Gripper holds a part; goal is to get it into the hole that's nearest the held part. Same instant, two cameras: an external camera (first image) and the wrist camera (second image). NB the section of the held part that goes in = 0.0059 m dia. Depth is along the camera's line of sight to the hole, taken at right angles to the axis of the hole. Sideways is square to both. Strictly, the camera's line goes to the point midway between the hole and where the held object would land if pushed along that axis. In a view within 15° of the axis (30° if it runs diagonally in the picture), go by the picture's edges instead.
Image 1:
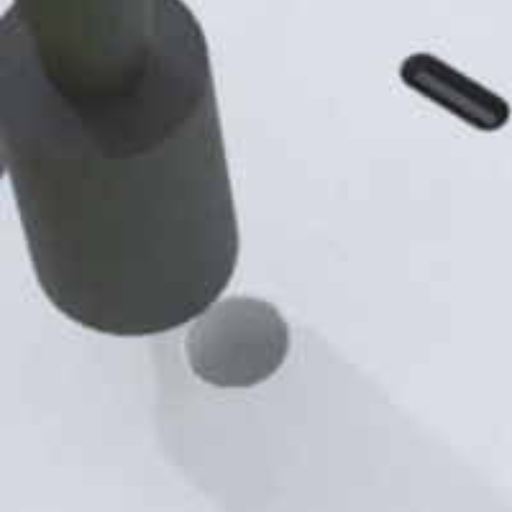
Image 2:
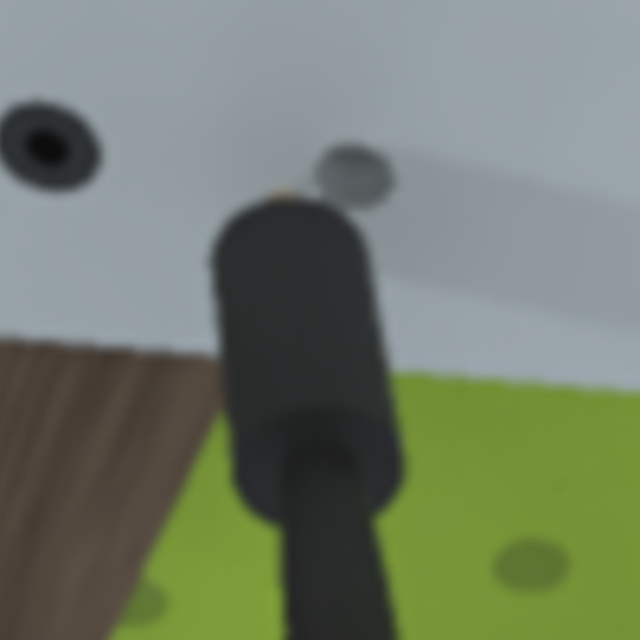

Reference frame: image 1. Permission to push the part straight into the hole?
Not yet. Swing the part's back end 4° left and 4° farther from the camera, pivoting on its tip. Shift the part 4.4 mm right and 4.1 mm closer to the camera. Then push it straight in.
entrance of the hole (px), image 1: (235, 341)
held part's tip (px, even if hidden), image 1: (145, 292)
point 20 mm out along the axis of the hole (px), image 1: (183, 193)
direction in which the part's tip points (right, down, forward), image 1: [-0.13, 0.41, 0.90]
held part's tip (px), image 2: (283, 209)
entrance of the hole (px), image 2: (353, 180)
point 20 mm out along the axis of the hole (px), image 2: (354, 337)
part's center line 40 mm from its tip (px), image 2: (330, 553)
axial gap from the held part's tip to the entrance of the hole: 3.0 mm
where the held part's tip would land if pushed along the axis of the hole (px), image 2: (283, 187)
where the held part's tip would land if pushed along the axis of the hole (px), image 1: (153, 313)
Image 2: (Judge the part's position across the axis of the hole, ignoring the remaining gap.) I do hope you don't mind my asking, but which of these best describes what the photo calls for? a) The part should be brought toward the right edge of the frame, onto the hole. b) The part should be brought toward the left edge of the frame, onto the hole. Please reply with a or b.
a
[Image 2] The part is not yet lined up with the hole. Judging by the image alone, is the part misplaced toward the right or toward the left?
Toward the left
